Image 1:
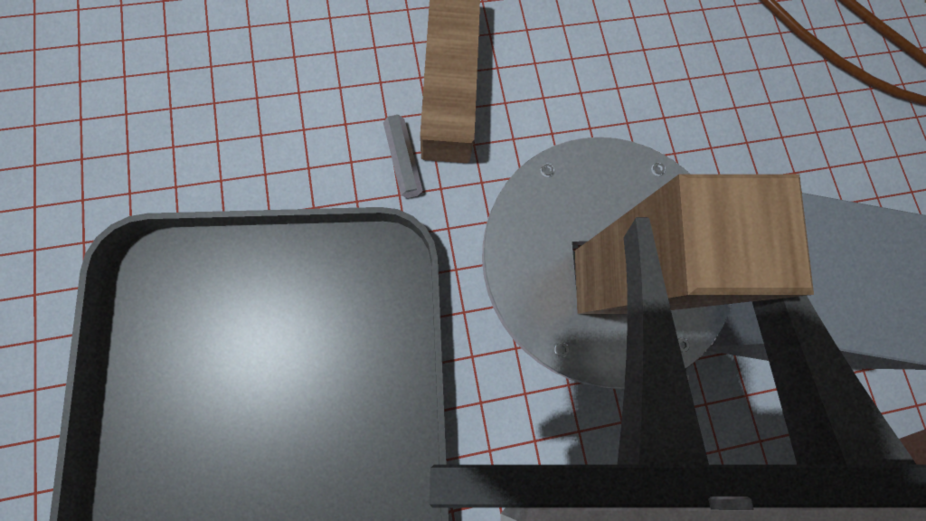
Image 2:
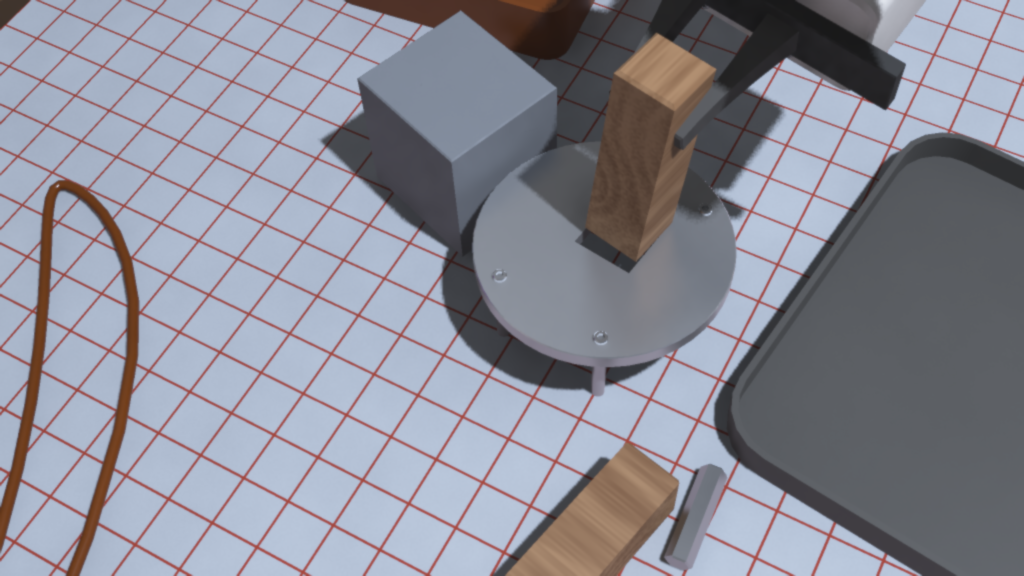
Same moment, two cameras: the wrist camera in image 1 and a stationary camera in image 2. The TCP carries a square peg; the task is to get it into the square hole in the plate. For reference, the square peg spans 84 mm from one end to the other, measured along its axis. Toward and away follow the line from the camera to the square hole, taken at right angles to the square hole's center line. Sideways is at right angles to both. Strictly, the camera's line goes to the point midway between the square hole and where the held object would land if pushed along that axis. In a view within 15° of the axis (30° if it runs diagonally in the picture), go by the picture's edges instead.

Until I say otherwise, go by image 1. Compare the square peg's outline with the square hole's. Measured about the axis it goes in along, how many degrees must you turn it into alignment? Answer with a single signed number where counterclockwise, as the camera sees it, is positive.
+2 degrees
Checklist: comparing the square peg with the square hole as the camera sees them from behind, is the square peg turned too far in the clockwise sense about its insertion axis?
Yes
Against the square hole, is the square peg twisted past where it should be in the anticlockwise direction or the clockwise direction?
clockwise
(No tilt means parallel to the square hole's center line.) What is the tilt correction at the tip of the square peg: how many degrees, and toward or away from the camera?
5° toward the camera
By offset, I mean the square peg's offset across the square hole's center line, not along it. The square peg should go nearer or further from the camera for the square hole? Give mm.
Further, 2 mm.
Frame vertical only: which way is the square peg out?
Toward the bottom
